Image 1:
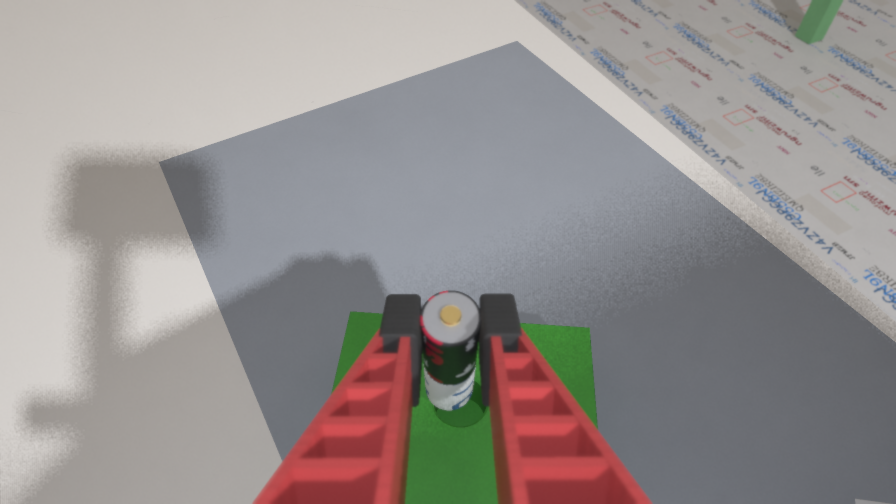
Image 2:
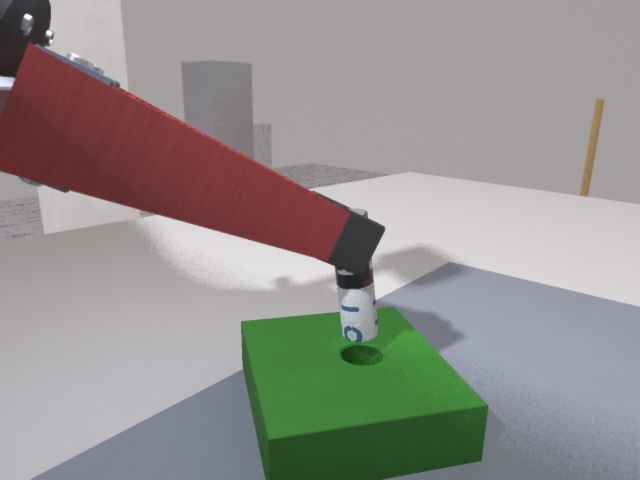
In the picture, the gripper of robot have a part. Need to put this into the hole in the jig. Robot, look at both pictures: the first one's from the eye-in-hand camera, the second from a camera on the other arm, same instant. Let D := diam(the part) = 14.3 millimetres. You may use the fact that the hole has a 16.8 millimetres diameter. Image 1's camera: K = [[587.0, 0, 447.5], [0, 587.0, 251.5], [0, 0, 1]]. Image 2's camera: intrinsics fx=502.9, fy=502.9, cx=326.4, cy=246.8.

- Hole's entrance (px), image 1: (460, 399)
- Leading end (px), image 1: (449, 387)
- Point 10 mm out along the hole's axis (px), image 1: (460, 384)
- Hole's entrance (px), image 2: (362, 353)
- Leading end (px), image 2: (360, 333)
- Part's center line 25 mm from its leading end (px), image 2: (354, 276)
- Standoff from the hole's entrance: 7 mm
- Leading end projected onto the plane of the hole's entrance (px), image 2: (359, 349)
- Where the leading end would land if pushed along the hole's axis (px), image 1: (449, 398)
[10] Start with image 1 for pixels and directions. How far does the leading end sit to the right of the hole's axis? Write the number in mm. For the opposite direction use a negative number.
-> -3
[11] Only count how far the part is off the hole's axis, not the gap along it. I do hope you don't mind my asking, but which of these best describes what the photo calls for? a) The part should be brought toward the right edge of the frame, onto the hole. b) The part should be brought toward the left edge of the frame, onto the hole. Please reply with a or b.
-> a
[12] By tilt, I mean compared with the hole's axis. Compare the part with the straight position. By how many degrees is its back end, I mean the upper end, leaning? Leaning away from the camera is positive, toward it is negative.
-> -8°
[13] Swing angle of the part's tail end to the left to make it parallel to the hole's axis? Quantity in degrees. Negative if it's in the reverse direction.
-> 1
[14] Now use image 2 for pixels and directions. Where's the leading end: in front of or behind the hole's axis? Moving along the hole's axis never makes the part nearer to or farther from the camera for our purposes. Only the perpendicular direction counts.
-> Behind
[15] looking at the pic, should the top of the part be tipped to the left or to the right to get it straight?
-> right
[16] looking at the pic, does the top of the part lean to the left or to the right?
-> left
